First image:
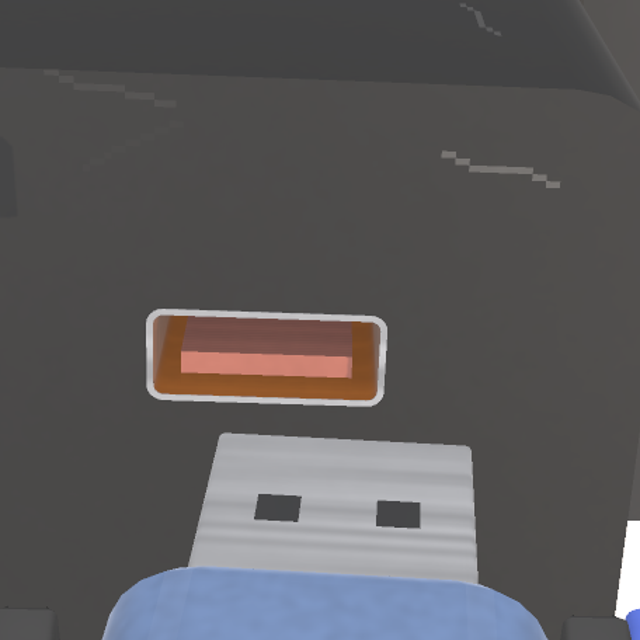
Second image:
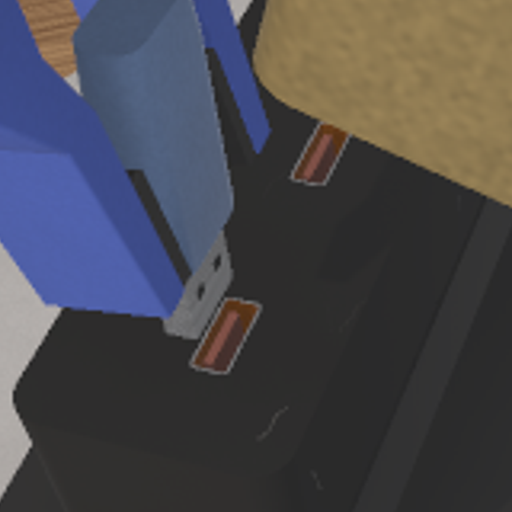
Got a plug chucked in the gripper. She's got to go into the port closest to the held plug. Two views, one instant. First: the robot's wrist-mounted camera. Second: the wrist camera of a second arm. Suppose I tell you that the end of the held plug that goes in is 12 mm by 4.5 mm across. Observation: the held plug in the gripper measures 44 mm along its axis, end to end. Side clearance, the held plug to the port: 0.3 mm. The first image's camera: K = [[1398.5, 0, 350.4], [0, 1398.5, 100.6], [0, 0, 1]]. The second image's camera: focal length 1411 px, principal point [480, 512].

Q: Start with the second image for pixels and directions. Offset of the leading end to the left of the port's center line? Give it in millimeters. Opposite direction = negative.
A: 2.3
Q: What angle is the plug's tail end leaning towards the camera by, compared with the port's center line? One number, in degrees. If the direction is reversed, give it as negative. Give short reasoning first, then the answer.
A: If it were straight, the plug would be seen about 43° from end-on
It's seen about 46° from end-on
Its tail end leans 46 - 43 = 3° further from the camera, so its leading end points nearer to the camera
Answer: -3
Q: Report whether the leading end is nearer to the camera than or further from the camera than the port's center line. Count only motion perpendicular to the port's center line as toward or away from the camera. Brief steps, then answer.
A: The second image: leading end at [200, 305], port at [226, 335]
The first image: leading end at [344, 476], port at [266, 358]
Let g be the gap along the axis, d the offset away from the second image's camera, and s the offset to the right in the second image
s ≈ -2.3 mm
In the second image it looks 4.5 mm out along the axis: 0.66 g + 0.75 d + 0.01 s = 4.5
In the first image it looks 4.2 mm across the axis (right is positive): -0.79 d - 0.61 s = 4.2
Solving: g = 10.9 mm, d = -3.5 mm
Answer: nearer
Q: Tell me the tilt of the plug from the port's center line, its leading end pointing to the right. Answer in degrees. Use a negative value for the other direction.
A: -2
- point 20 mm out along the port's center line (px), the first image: [244, 604]
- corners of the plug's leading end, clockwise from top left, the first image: [219, 429], [471, 443], [466, 521], [220, 508]
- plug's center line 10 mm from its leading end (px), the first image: [330, 621]
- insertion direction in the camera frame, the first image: [-0.01, -0.34, 0.94]
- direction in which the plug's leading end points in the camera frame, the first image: [0.05, -0.35, 0.94]
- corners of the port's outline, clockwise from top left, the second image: [227, 298], [260, 306], [225, 373], [191, 365]
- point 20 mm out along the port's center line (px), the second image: [199, 232]
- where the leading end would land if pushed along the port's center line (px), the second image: [215, 358]
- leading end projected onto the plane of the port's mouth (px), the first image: [342, 358]
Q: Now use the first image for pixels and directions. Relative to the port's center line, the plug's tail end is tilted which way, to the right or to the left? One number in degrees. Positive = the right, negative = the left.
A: -4
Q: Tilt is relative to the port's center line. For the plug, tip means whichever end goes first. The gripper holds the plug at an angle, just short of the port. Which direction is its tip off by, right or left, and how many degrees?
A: Right, 4 degrees
